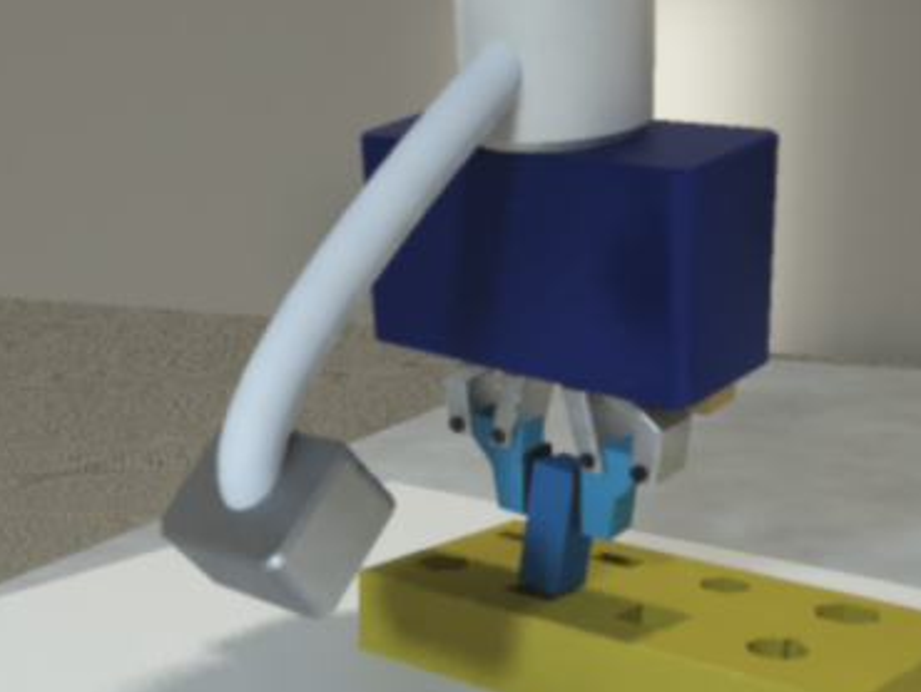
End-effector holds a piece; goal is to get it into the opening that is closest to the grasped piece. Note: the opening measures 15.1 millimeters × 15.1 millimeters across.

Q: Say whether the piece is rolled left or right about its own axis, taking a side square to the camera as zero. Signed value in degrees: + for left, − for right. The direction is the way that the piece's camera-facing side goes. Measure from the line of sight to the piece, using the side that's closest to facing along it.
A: 34

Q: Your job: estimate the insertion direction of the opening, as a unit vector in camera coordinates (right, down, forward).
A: [0.02, 0.96, 0.28]

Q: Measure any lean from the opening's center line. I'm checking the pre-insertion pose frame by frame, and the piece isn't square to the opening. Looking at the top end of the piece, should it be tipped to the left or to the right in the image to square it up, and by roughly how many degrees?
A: To the left, about 6°

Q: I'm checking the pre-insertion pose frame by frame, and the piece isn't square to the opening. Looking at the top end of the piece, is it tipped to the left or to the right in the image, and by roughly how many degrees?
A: To the right, about 6°

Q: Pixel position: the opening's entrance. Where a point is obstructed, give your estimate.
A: (542, 588)

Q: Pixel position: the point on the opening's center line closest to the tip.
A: (542, 584)

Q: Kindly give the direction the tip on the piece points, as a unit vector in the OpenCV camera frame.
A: [-0.06, 0.93, 0.37]

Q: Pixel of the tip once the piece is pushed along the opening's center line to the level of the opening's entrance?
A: (551, 585)

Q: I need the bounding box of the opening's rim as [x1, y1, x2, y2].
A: [503, 576, 580, 600]

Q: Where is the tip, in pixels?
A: (551, 582)

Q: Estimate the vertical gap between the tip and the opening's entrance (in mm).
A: 1

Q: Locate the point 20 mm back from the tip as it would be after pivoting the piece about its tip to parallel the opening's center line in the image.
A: (554, 513)

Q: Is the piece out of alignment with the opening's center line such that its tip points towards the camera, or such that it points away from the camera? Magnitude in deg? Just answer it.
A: 4° away

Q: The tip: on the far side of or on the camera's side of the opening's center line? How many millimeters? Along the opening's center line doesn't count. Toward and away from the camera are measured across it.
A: Hard to tell from this view: somewhere between 2 mm to the camera's side and 8 mm to the far side. I'd look again from closer, or from another side.

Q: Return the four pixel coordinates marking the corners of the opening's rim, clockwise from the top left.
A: (503, 588), (536, 576), (580, 587), (548, 600)

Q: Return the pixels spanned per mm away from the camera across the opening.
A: 1.1

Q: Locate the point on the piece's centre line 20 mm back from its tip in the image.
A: (561, 515)

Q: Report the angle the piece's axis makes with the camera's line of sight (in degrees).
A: 68
